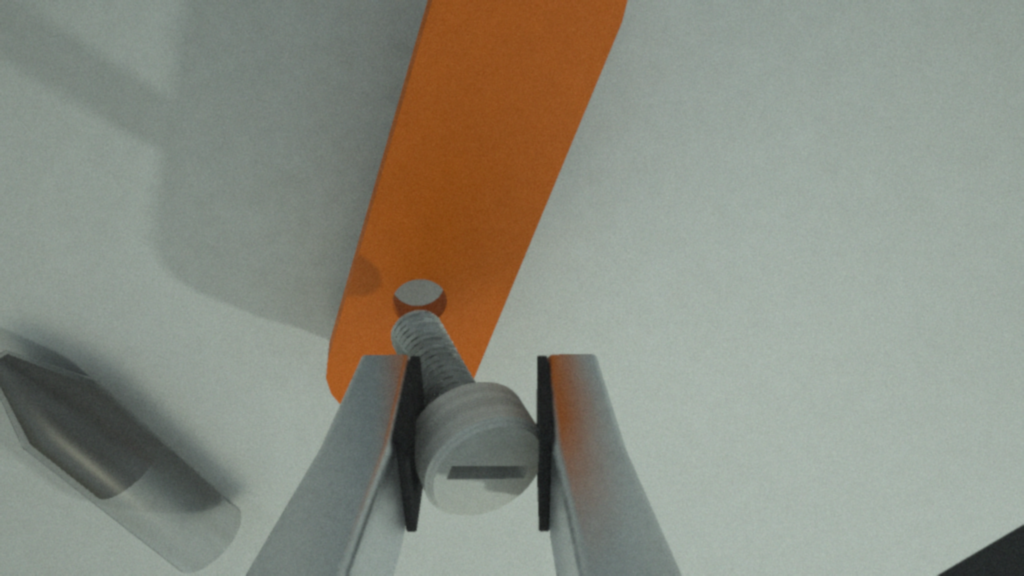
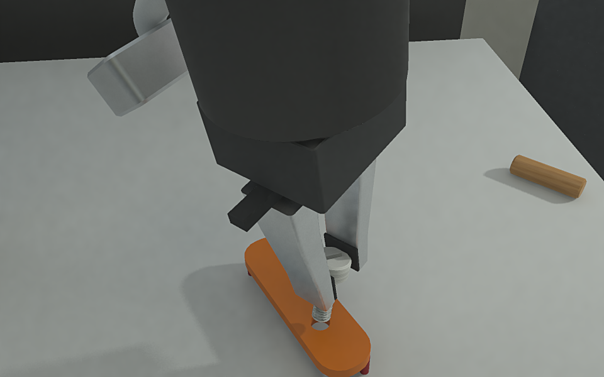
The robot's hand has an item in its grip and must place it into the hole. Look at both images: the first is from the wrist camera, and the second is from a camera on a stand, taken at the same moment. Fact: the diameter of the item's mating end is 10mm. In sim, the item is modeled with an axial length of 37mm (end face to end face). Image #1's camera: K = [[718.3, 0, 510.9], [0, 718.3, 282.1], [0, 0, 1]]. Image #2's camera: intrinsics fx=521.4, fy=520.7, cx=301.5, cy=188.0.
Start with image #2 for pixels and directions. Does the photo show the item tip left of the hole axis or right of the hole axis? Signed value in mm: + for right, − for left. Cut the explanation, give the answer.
0.5
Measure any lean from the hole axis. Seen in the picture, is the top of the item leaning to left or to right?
right
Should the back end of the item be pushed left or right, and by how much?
Left, 8.9°
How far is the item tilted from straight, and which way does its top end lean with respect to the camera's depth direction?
11.0 degrees, top end away from the camera
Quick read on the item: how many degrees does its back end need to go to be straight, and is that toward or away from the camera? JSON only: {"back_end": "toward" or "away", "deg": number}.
{"back_end": "toward", "deg": 11.0}
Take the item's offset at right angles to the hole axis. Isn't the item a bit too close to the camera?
Yes
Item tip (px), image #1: [415, 331]
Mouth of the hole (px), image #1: [419, 302]
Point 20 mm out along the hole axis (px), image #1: [424, 366]
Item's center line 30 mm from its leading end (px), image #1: [471, 438]
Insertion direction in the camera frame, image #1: [-0.15, -0.52, 0.84]
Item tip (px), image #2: [320, 316]
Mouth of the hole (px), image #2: [320, 322]
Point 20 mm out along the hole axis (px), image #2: [319, 297]
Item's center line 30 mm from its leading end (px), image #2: [330, 269]
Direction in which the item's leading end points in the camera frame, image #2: [-0.13, 0.88, 0.46]
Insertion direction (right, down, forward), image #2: [0.03, 0.78, 0.62]
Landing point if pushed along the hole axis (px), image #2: [321, 324]
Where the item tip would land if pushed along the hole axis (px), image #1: [414, 309]
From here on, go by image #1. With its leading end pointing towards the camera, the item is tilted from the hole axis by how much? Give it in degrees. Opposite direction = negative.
0.3
